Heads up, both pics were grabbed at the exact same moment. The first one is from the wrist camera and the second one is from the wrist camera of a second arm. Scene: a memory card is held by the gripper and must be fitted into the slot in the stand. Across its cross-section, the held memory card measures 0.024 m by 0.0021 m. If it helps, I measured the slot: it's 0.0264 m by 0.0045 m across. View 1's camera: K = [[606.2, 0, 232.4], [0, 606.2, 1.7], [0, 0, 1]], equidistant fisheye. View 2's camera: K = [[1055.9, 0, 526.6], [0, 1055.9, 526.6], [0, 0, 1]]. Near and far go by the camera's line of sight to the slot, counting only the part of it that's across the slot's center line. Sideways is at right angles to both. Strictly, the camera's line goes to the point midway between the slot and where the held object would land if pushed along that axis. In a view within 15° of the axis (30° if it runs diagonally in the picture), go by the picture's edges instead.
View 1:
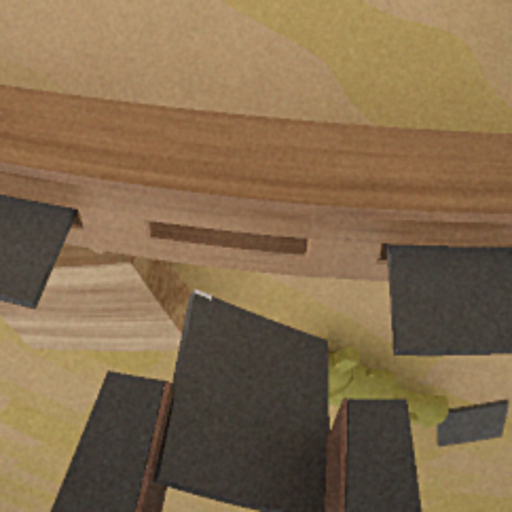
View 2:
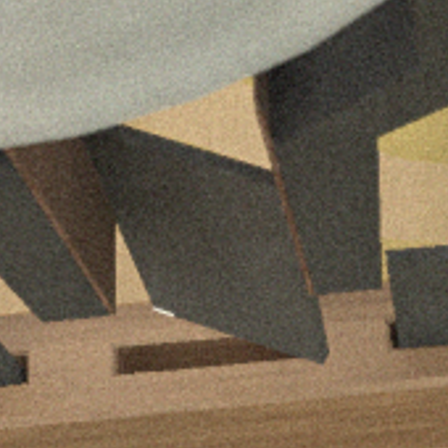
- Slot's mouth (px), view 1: [227, 241]
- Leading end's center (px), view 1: [260, 319]
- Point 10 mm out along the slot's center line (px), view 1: [218, 289]
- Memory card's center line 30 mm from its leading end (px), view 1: [245, 492]
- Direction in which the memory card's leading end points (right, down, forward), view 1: [0.09, -0.37, 0.92]
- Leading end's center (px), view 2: [242, 332]
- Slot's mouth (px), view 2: [210, 350]
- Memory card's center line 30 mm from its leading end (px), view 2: [186, 163]
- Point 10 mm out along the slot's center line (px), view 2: [191, 313]
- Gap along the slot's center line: 11.8 mm
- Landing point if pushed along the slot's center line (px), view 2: [260, 375]
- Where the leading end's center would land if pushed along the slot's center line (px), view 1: [267, 262]

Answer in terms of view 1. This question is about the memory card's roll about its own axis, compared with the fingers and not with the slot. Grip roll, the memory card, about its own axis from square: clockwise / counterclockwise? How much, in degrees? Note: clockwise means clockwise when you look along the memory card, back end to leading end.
Clockwise, 27 degrees

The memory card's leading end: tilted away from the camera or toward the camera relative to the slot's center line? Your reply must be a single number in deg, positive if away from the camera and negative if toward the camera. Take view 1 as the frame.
5

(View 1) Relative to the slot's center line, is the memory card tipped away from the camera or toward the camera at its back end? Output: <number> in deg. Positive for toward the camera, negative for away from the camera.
5

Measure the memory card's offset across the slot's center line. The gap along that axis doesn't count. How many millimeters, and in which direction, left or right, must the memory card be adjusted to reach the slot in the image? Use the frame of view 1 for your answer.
7.1 mm, left

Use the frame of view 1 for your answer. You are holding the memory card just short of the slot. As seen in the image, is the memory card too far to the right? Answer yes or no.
Yes

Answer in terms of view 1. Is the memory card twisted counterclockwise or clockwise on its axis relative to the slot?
Clockwise

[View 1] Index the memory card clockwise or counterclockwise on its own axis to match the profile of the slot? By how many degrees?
Counterclockwise, 26 degrees

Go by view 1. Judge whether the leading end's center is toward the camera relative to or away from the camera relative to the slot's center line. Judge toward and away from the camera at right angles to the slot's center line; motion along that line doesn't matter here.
Away

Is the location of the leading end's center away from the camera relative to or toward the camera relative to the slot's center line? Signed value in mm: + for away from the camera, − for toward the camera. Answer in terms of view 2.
-6.7

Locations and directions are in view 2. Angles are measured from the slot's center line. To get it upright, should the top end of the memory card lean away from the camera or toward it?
toward

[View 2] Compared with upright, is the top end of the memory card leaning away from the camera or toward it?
away

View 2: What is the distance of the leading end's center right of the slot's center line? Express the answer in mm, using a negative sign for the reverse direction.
4.9
